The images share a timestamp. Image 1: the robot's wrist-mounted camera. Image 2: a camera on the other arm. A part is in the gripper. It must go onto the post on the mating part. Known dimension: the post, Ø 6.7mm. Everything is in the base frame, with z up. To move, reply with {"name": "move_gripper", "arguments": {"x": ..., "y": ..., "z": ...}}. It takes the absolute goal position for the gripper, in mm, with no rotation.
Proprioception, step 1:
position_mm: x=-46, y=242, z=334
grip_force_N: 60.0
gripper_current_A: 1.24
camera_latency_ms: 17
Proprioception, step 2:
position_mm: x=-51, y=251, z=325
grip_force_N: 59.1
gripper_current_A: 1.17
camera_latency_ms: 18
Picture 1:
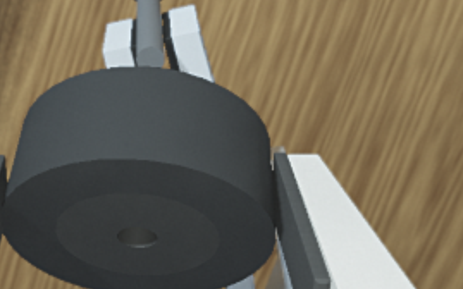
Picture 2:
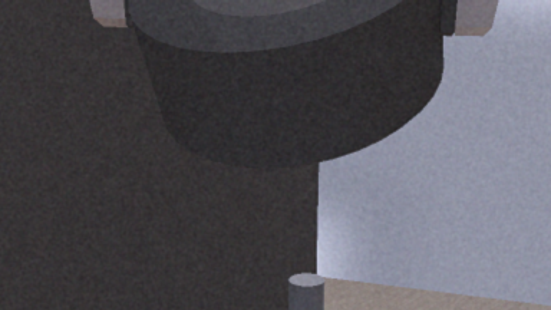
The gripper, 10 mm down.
{"name": "move_gripper", "arguments": {"x": -51, "y": 251, "z": 315}}
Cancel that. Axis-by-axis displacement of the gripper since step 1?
x=-5, y=9, z=-9
